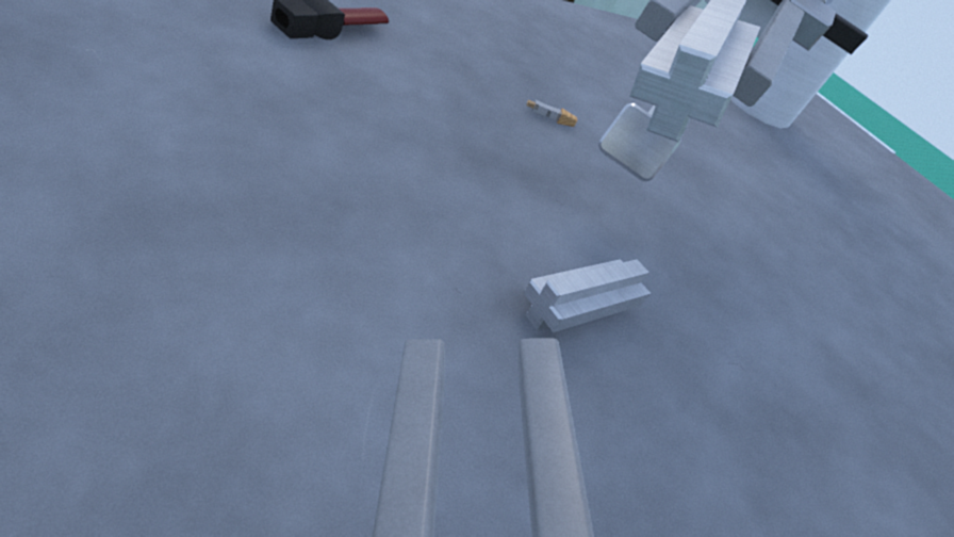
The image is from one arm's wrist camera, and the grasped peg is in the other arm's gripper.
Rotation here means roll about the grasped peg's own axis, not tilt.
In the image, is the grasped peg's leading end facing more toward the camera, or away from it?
Toward
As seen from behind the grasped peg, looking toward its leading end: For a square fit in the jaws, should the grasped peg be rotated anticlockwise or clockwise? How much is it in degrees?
Anticlockwise, 15°
